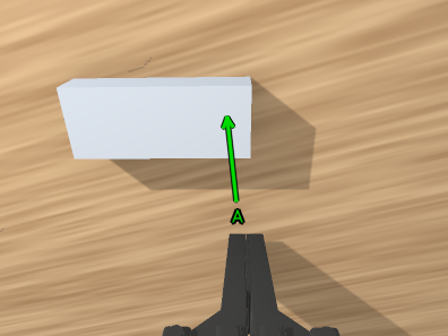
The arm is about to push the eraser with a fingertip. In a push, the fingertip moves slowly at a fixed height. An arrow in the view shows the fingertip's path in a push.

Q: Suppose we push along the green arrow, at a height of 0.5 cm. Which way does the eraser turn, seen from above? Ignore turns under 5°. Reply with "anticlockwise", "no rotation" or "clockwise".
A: anticlockwise
